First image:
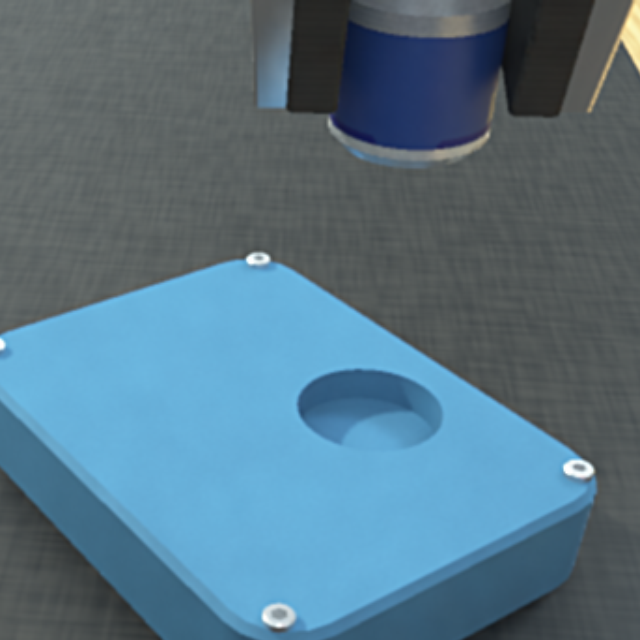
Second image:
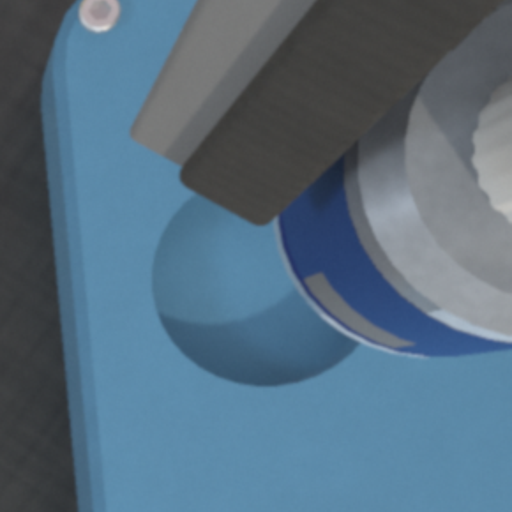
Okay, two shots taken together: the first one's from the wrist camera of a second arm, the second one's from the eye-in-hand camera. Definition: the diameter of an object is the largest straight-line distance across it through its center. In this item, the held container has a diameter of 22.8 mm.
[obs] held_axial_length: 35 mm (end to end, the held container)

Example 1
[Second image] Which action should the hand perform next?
It's lined up and straight, so slide it straight in.
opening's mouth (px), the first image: [369, 408]
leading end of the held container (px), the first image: [406, 140]
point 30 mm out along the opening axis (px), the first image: [392, 244]
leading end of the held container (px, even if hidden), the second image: [424, 210]
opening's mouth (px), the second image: [267, 277]
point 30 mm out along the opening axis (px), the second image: [354, 239]
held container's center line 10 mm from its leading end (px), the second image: [481, 186]
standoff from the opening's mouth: 46.3 mm
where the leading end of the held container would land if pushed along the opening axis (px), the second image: [267, 277]
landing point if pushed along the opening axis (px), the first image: [369, 408]
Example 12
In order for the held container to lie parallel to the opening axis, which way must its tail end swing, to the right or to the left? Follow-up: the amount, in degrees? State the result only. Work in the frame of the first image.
1 deg right
